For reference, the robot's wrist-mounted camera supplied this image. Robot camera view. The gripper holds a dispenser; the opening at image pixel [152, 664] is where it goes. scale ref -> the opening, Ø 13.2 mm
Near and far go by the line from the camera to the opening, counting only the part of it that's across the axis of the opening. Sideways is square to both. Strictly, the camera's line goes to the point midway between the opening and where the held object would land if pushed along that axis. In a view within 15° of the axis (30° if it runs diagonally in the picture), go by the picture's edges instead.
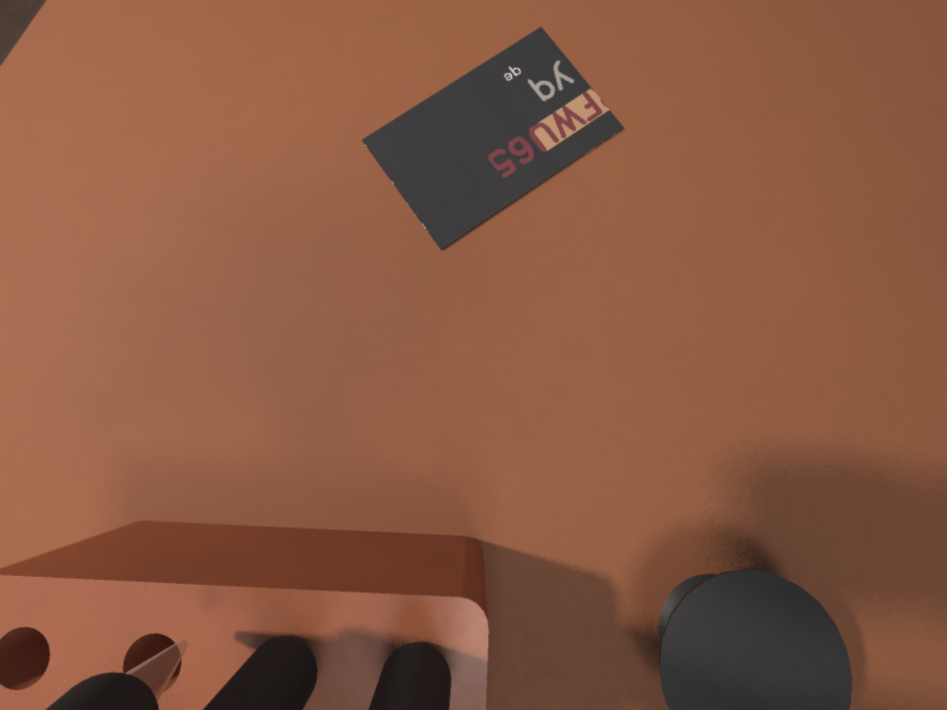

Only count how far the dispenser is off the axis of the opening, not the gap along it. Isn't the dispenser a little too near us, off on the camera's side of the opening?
Yes
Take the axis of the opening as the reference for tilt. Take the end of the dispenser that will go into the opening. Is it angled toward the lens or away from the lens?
Away from the lens
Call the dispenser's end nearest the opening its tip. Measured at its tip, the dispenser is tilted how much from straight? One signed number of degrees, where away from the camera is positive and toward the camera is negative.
+8°
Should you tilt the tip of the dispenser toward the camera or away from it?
toward
